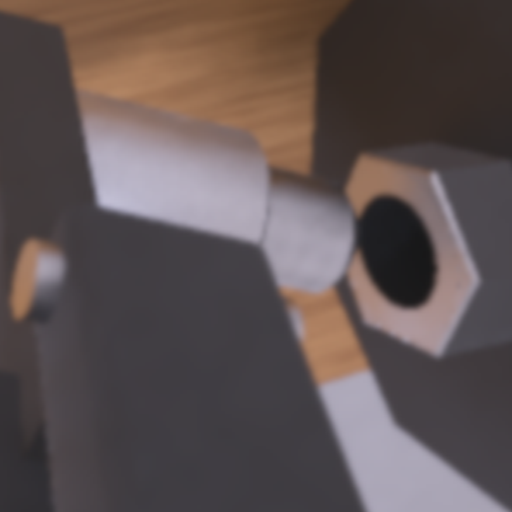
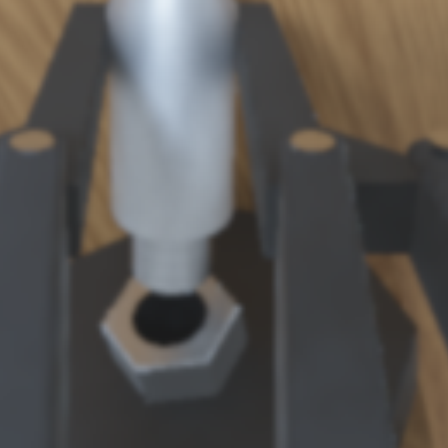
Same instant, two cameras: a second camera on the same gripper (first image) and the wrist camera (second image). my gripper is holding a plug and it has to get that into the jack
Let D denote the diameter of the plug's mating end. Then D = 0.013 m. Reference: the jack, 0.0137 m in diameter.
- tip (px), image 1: [337, 239]
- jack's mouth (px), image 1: [396, 251]
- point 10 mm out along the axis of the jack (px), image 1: [325, 264]
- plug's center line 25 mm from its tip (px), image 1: [137, 192]
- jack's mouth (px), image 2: [169, 315]
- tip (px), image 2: [172, 279]
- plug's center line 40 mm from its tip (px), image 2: [172, 61]
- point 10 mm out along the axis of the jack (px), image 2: [158, 281]
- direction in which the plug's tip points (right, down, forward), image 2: [0.00, 0.95, 0.33]
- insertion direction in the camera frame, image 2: [0.18, 0.78, 0.60]
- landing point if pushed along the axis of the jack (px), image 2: [180, 306]
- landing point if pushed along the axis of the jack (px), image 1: [393, 229]
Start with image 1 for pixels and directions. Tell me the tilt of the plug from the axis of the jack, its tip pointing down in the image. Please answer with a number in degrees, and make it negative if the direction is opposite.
20.6
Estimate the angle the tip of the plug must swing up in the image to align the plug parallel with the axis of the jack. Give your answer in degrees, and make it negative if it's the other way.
20.6
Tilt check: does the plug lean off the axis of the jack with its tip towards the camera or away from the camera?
towards
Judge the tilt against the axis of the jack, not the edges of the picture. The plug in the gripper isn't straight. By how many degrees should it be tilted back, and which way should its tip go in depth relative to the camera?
3.6°, tip away from the camera
